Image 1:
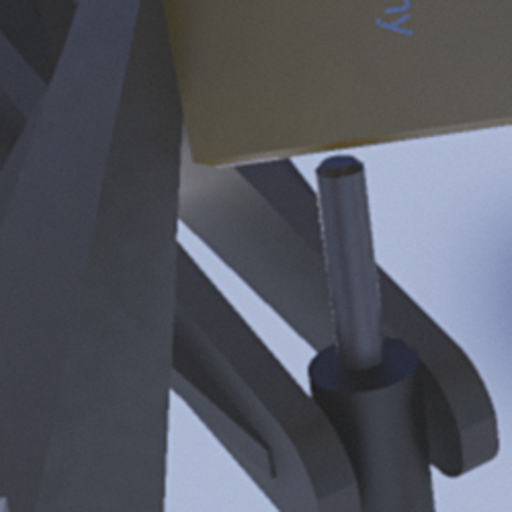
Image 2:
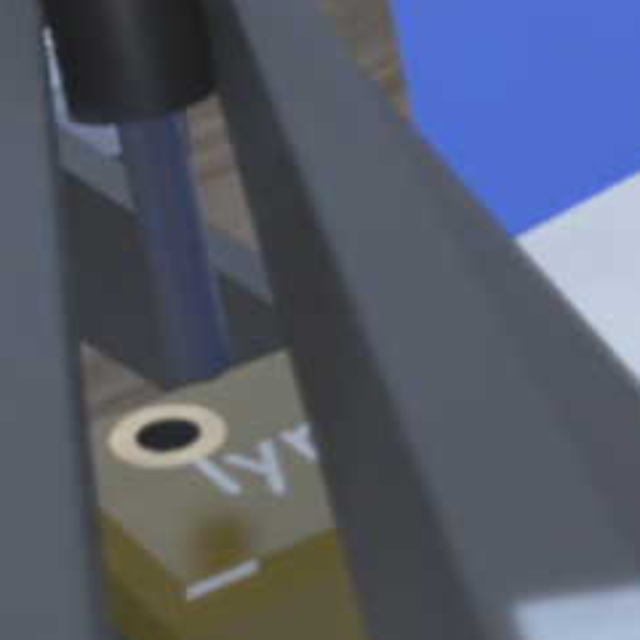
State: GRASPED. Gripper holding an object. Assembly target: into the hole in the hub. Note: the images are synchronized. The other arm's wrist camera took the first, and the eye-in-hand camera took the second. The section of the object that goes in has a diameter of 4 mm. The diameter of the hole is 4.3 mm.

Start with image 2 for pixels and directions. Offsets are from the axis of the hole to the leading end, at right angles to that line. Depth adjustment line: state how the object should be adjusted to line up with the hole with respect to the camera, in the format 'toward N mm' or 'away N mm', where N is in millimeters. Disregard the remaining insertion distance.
away 3 mm

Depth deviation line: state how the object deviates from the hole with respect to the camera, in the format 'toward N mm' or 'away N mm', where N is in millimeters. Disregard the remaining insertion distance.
toward 3 mm

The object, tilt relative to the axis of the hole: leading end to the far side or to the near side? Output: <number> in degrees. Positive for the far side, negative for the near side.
-7

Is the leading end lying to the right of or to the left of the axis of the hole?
Right

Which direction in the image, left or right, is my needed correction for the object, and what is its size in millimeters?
Left, 3 mm

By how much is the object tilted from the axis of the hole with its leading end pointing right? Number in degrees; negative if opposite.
+5
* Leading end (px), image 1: [338, 161]
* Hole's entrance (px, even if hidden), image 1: [316, 123]
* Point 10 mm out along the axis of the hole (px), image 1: [333, 234]
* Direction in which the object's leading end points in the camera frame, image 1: [-0.10, -0.95, -0.28]
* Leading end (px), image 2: [203, 374]
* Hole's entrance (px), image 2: [167, 435]
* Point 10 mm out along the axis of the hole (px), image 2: [149, 296]
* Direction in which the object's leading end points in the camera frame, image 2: [0.21, 0.95, 0.25]
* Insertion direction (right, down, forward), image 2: [0.13, 0.92, 0.36]
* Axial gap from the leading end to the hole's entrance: 0.006 m
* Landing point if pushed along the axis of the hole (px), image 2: [212, 451]
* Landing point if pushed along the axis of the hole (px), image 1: [329, 99]

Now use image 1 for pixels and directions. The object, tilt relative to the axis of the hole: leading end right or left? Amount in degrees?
Right, 1°

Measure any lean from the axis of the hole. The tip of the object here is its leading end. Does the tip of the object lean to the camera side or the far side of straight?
It leans to the far side, by 8°.

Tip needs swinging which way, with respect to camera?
Toward the camera.
